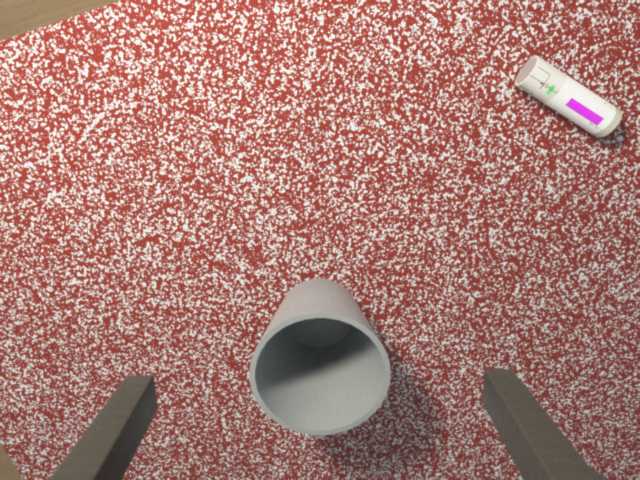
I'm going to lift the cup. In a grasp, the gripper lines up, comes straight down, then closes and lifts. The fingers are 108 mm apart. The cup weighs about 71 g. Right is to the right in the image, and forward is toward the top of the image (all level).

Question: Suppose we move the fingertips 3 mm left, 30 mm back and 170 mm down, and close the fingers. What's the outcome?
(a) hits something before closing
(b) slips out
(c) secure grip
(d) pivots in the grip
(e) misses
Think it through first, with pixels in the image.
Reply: Open fingertips: (236, 279) and (390, 276)
Their height above the table: 32 mm
Way in: clear.
The fingers overlap it by 53 mm from their tips.
They meet a corner or a slope.
That's too steep for friction to hold.
Answer: b

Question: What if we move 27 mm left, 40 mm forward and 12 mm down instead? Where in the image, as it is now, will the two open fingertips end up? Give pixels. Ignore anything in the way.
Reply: (73, 266) and (401, 261)

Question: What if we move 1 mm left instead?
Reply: (153, 392) and (480, 386)
